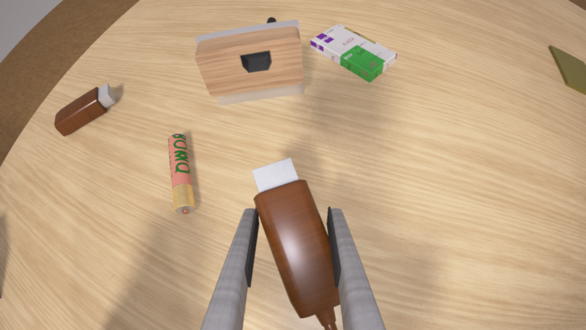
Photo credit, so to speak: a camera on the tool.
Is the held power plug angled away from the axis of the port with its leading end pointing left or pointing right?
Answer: left

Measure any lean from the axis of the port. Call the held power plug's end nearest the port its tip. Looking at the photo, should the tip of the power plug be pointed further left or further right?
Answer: It should be pointed further right.

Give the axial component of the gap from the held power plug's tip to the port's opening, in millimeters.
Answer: 59

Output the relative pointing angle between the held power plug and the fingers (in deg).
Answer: 45.8

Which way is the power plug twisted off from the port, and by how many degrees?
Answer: Clockwise, 4.5°

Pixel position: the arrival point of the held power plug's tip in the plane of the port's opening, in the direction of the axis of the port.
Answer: (264, 61)

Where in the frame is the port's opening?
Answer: (256, 62)

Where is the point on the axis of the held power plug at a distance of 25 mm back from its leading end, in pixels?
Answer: (295, 236)

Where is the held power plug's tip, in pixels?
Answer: (271, 169)

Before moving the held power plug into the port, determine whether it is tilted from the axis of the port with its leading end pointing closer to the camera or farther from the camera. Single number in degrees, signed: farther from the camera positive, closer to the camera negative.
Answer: -10.2

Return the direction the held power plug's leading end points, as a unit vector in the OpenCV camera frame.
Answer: [-0.34, -0.89, 0.31]
